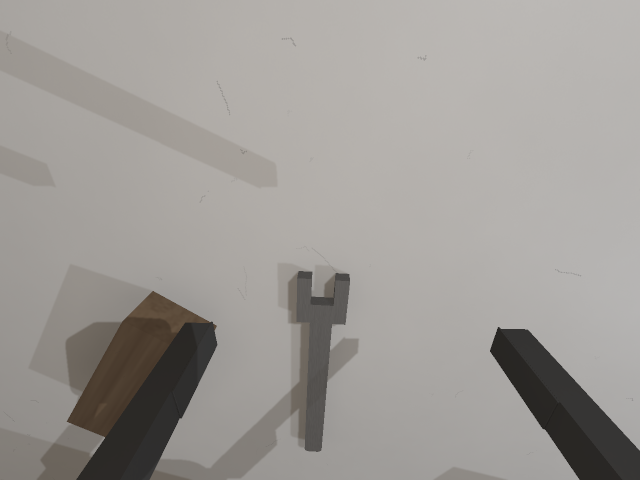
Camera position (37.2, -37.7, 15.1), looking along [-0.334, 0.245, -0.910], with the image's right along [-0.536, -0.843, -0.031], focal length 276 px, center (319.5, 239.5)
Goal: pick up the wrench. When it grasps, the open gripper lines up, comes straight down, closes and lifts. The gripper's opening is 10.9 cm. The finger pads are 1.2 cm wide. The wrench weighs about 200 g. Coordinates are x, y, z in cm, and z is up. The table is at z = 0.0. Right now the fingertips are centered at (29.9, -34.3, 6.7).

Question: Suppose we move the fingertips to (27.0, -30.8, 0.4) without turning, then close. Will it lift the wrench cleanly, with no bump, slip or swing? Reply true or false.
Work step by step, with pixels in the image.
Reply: Open fingertips: (240, 315) and (403, 318)
Their height above the table: 0.4 cm
Way in: clear.
The fingers overlap it by 0.5 cm from their tips.
Width at the pads: 3.2 cm
Once gripped, the pads press on it head-on.
Weight: about 200 g
Center of mass: (318, 368), 4.8 cm horizontally from the middle of where it's gripped
The pads can hold that.
Answer: true

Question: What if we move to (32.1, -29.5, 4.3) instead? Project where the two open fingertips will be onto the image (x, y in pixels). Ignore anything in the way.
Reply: (132, 307) and (352, 311)

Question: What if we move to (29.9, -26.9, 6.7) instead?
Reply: (95, 396) and (330, 402)
